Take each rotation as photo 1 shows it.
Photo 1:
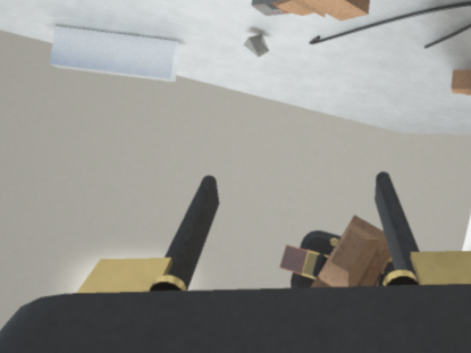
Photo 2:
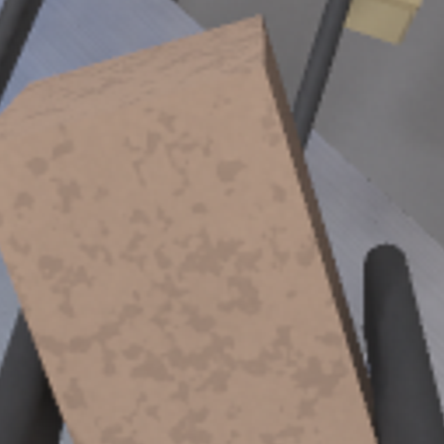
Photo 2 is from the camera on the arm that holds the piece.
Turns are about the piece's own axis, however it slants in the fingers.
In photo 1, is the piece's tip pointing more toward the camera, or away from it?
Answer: toward

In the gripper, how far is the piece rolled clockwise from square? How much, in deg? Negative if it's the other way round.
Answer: 15.4
